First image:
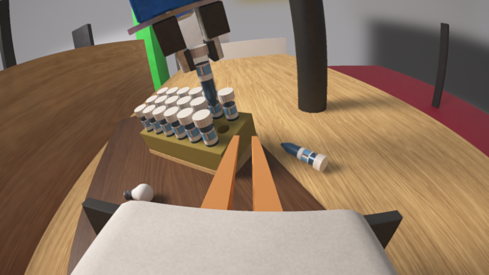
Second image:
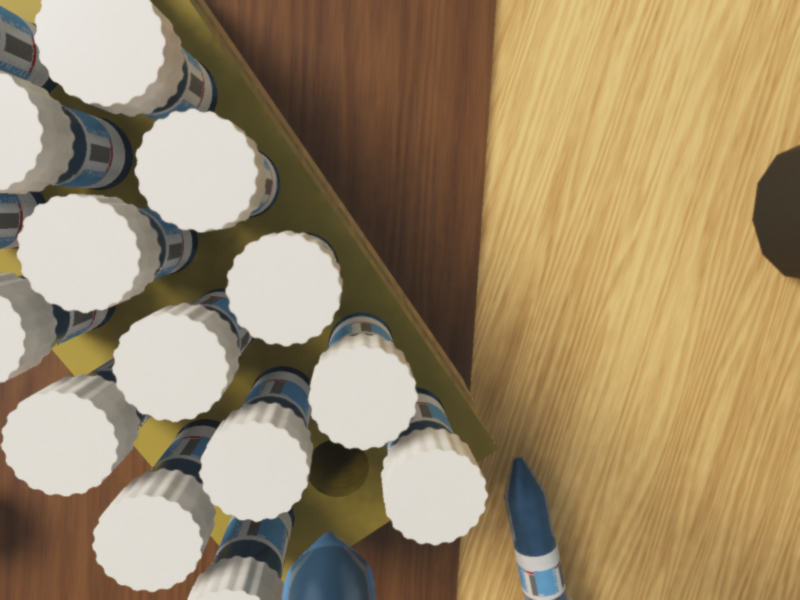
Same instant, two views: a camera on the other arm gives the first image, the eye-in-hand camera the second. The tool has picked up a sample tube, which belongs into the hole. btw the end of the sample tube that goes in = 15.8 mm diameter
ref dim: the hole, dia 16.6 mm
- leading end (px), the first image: [214, 106]
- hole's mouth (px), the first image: [223, 129]
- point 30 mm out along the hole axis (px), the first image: [216, 108]
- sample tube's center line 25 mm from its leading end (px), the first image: [208, 86]
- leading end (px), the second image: [329, 541]
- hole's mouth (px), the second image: [337, 468]
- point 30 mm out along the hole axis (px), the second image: [333, 538]
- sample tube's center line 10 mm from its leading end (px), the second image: [329, 572]
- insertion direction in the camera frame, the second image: [-0.07, -0.17, 0.98]
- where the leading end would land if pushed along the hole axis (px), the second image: [335, 463]
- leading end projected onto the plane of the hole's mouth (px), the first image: [222, 129]
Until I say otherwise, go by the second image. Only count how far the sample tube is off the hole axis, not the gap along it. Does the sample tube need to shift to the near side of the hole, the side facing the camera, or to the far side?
far
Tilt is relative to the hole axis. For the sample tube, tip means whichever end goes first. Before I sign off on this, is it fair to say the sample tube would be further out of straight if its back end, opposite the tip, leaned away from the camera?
No
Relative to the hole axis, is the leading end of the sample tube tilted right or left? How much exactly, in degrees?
2° left
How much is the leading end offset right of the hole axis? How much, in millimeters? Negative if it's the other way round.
-1
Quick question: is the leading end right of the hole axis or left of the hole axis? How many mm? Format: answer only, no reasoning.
1 mm left
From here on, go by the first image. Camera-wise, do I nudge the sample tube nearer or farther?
nearer
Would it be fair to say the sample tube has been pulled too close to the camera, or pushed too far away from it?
pushed
